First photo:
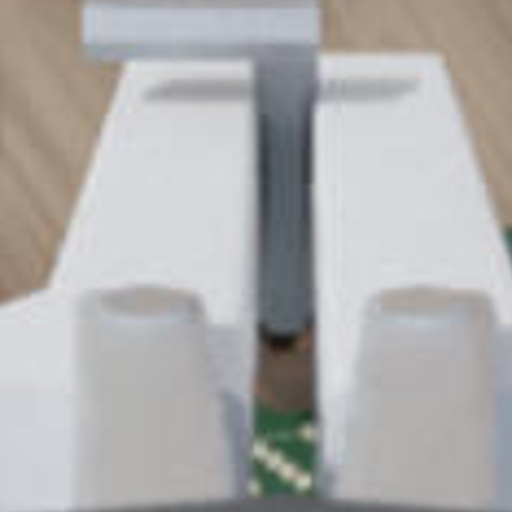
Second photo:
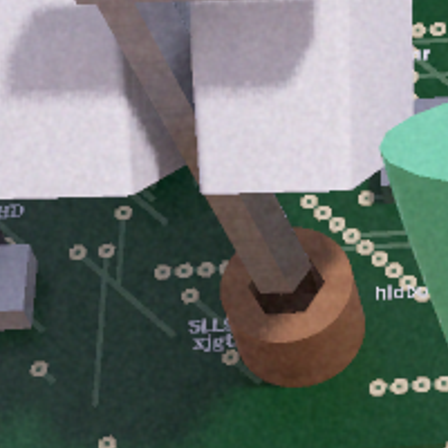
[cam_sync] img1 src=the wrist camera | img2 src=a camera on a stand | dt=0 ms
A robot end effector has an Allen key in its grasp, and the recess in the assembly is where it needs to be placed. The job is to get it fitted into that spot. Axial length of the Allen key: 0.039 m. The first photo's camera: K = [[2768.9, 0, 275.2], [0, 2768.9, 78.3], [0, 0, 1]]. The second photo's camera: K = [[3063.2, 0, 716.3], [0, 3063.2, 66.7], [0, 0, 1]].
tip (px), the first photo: (285, 312)
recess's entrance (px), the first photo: (287, 325)
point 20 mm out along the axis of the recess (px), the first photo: (262, 199)
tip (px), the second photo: (280, 268)
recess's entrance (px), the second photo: (286, 284)
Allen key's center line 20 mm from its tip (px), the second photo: (198, 117)
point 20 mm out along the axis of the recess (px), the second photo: (235, 119)
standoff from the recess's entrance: 2.1 mm
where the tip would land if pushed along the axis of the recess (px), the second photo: (285, 284)
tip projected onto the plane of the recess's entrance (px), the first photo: (287, 325)

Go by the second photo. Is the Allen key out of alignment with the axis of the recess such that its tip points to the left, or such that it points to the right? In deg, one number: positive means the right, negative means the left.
6

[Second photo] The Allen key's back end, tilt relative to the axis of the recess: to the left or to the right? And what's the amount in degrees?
6° left

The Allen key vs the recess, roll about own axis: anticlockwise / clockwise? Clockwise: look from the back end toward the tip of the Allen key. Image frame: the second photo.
clockwise

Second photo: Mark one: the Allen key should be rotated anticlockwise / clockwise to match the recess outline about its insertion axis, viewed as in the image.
anticlockwise

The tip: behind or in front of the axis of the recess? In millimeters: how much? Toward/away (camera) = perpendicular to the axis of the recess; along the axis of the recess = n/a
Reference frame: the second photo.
0.0 mm

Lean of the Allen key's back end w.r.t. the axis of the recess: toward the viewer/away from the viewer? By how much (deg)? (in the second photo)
1° toward
